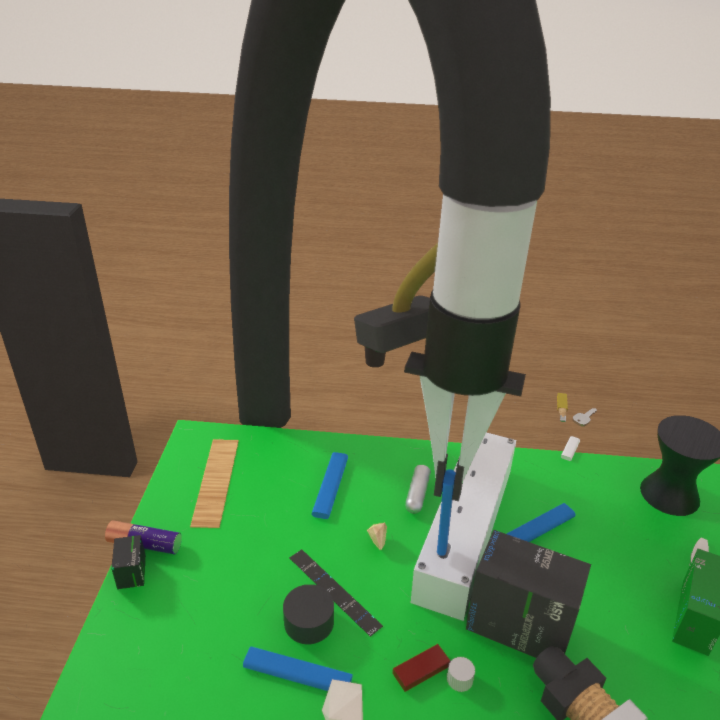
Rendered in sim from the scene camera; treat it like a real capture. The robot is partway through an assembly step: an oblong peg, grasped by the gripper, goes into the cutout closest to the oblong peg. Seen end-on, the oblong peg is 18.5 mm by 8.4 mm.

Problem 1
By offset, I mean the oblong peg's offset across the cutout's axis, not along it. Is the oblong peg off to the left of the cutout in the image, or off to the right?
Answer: It's off to the left.
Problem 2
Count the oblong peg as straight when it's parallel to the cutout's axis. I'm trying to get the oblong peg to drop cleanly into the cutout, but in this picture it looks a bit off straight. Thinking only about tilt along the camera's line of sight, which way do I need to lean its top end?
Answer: Away from the camera
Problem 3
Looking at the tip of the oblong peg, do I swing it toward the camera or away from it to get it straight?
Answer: Toward
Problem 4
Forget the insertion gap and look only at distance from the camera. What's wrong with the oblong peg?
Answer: Too close to the camera.
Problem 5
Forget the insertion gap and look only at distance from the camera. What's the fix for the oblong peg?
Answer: Move it away from the camera.
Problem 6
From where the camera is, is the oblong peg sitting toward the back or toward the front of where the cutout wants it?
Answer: front
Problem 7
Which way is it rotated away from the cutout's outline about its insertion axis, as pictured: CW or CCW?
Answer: CCW
